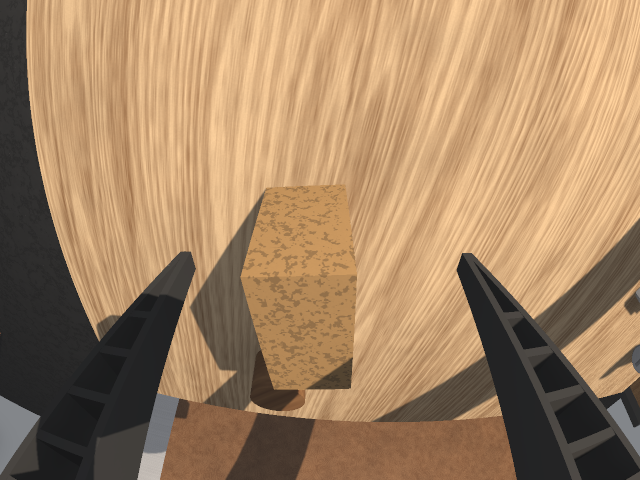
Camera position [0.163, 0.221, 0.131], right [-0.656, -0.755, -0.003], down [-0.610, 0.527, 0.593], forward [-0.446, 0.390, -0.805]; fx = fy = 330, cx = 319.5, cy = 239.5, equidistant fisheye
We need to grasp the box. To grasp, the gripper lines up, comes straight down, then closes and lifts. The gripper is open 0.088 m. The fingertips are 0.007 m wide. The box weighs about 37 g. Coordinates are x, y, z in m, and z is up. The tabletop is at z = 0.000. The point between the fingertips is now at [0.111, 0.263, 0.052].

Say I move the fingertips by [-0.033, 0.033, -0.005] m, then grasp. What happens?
It's held firmly, and lifts cleanly.

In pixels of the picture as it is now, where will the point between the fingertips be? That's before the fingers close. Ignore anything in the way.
[317, 339]

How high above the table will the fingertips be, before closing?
0.047 m
